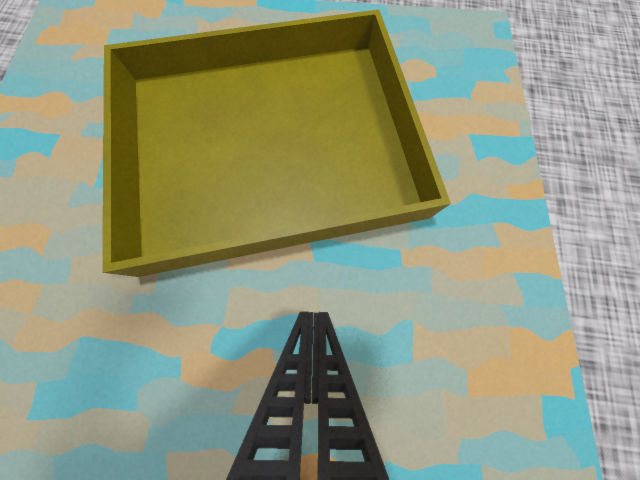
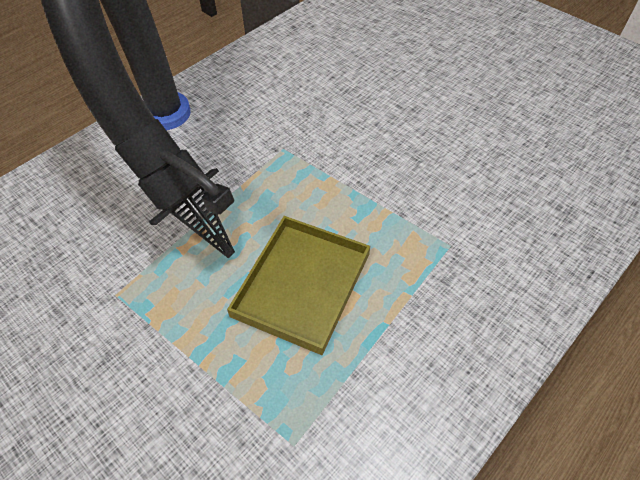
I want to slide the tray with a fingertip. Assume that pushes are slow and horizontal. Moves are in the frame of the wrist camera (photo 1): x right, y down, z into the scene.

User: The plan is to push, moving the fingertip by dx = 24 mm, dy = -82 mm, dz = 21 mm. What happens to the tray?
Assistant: It slides, and turns counterclockwise by about 20° (seen from above).
